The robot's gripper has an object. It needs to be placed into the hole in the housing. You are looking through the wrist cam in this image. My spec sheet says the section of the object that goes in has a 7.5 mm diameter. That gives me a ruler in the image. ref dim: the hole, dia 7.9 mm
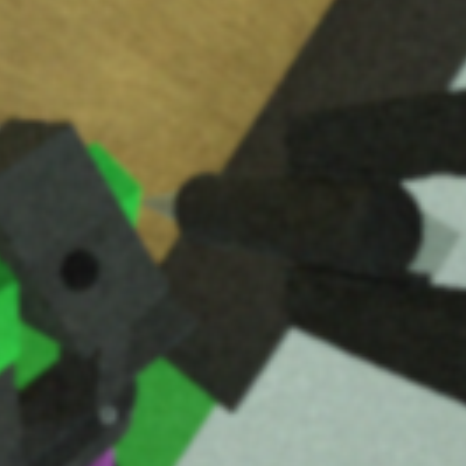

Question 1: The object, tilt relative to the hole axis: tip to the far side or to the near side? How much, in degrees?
far side, 1°
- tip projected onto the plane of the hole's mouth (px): (139,200)
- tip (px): (145,201)
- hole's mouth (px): (80,270)
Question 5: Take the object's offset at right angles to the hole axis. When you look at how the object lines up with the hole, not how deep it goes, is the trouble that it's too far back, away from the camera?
Yes
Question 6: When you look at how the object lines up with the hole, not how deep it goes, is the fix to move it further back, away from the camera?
No
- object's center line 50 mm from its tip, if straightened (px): (312,238)
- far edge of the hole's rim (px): (99,275)
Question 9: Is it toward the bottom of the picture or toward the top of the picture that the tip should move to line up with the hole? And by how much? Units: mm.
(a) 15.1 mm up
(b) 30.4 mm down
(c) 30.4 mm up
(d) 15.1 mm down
d
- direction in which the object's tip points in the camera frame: [-0.46, 0.05, 0.89]
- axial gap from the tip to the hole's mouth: 2.4 mm
